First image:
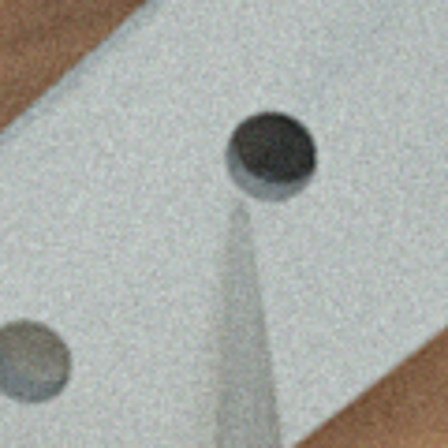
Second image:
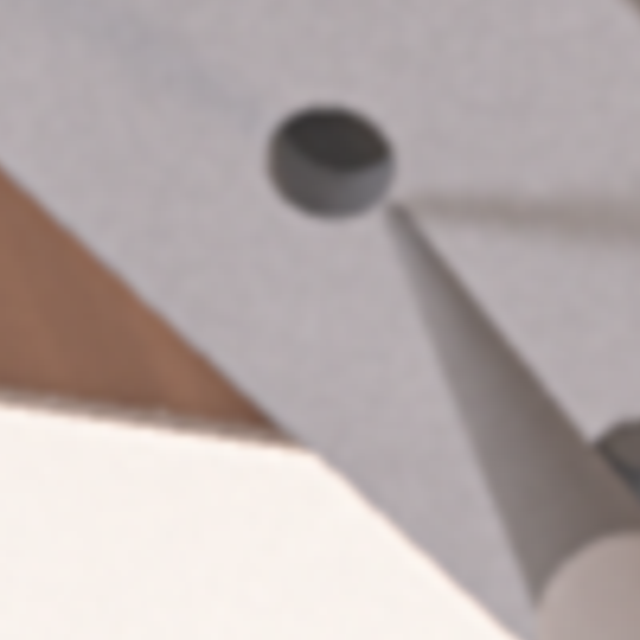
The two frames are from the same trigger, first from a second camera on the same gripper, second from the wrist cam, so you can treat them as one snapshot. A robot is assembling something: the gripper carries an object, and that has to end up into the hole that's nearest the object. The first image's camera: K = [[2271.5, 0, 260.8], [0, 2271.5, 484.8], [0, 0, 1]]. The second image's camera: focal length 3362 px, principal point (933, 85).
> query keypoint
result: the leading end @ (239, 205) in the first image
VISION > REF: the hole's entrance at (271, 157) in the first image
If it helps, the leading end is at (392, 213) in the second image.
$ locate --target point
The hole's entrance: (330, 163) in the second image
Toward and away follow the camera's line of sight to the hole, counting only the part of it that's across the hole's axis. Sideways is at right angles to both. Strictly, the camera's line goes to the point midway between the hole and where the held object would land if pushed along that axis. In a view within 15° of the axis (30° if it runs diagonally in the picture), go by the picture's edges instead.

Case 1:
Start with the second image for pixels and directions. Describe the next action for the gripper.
Swing the object's back end 15° left and 12° away from the camera, pivoting on its leading end. Shift the object 3.7 mm left and 1.2 mm towards the camera. Then guide it straight in.
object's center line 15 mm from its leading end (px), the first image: (244, 326)
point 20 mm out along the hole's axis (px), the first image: (239, 230)
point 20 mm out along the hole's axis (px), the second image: (272, 362)
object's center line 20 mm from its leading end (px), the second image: (476, 359)
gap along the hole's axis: 1.3 mm
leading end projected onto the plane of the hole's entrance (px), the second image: (395, 201)
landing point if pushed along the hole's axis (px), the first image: (241, 200)
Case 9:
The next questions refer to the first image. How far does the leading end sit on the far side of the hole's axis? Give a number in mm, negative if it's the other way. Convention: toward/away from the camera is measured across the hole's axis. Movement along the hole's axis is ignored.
3.9
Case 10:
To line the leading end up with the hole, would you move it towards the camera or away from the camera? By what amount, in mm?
3.9 mm towards
